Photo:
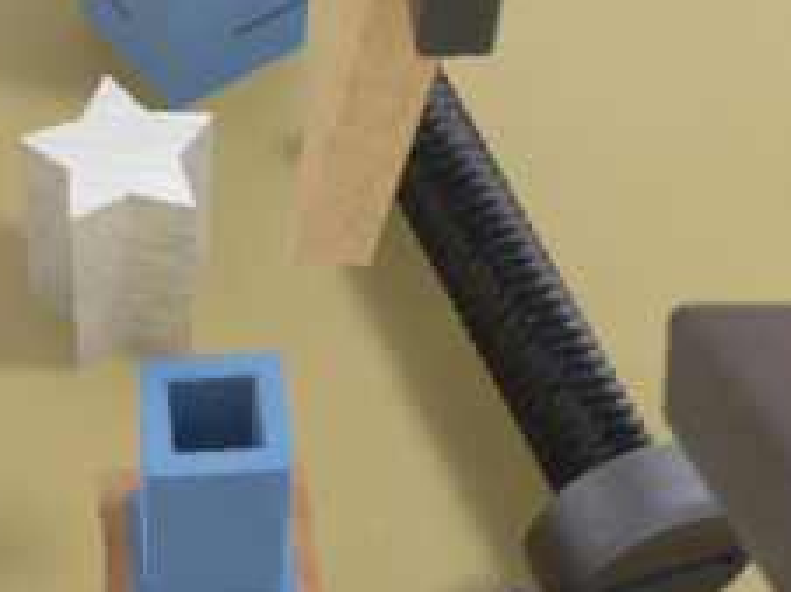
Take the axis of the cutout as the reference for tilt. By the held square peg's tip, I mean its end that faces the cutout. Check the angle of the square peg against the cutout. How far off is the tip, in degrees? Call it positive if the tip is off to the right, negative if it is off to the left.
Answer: -8°
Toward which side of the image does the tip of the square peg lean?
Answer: Left
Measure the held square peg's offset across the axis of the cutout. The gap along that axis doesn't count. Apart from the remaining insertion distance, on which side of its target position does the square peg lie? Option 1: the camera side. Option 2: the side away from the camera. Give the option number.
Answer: 2
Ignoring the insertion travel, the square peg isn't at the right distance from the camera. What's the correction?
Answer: Bring it closer to the camera.
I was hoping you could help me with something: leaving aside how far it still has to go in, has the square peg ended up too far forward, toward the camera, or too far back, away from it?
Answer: back
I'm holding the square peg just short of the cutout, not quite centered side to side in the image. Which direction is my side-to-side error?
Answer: Rightward.
